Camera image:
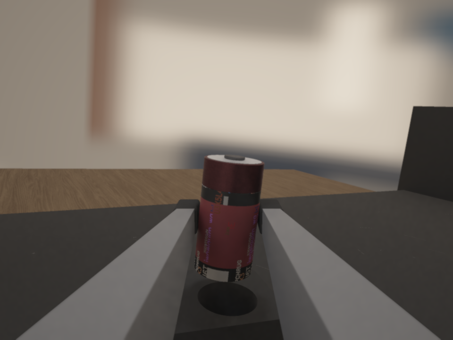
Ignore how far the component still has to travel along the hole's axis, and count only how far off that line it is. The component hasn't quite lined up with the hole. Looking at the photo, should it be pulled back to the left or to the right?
It should be pulled back to the right.
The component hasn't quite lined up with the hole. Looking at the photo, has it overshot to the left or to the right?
It has overshot to the left.
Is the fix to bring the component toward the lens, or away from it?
Toward the lens, 5.8 mm.
